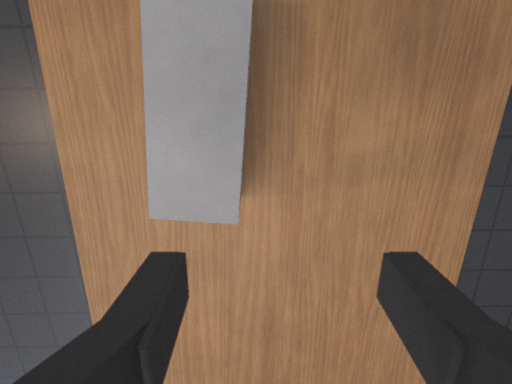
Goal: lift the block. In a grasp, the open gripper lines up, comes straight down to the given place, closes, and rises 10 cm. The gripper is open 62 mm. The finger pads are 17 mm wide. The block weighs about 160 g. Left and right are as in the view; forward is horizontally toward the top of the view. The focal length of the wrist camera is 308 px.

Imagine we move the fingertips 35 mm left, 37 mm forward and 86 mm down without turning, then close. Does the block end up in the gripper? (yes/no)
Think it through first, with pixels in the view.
Open fingertips: (149, 125) and (263, 126)
Their height above the table: 13 mm
Way in: clear.
The fingers overlap it by 27 mm from their tips.
Width at the pads: 45 mm
Once gripped, the pads press on it head-on.
Weight: about 160 g
Center of mass: (201, 117), 6 mm horizontally from the middle of where it's gripped
The pads can hold that.
Answer: yes

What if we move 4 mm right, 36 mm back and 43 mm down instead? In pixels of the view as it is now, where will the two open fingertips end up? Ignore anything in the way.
(219, 286) and (344, 285)

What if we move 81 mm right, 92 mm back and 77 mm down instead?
(344, 324) and (437, 324)

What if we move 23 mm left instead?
(118, 275) and (309, 275)

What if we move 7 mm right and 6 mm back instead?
(210, 289) and (397, 289)

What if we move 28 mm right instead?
(273, 274) and (464, 274)

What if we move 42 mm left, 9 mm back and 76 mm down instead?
(141, 210) and (250, 210)

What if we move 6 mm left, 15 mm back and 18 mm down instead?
(185, 279) and (342, 279)

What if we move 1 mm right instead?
(192, 274) and (383, 274)
